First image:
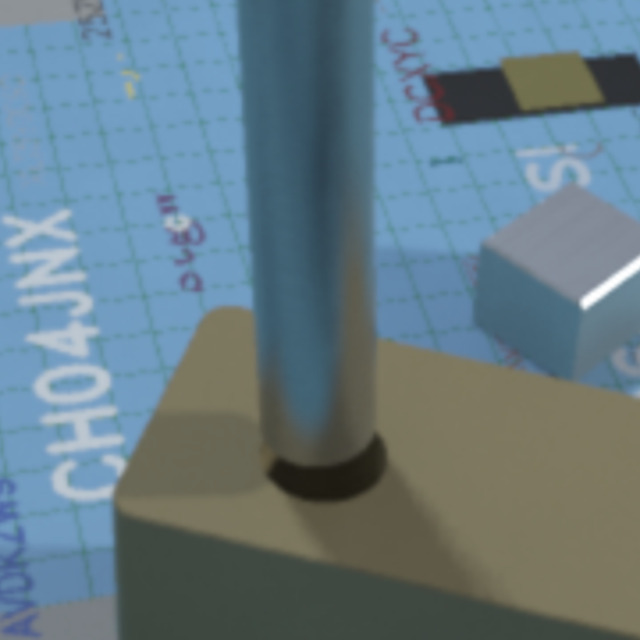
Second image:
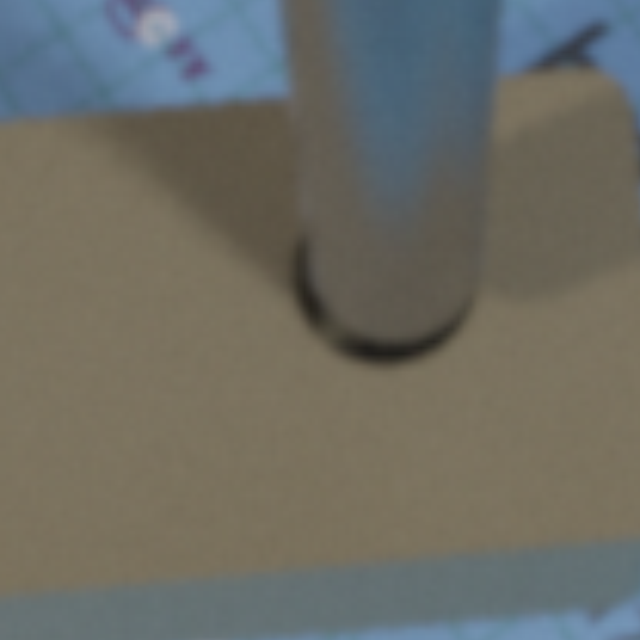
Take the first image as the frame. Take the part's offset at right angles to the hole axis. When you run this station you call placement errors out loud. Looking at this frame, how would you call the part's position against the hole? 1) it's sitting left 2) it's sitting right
1
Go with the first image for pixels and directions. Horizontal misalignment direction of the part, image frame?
left
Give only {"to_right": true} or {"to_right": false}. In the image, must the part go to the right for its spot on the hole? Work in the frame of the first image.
{"to_right": true}
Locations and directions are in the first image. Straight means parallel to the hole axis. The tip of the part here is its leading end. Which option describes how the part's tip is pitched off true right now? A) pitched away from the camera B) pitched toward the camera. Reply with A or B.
A
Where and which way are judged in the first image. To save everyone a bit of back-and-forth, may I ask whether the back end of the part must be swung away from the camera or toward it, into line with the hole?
Away
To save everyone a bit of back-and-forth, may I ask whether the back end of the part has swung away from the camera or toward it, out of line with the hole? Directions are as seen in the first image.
Toward
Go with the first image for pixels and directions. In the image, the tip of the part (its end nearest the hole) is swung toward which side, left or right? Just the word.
right
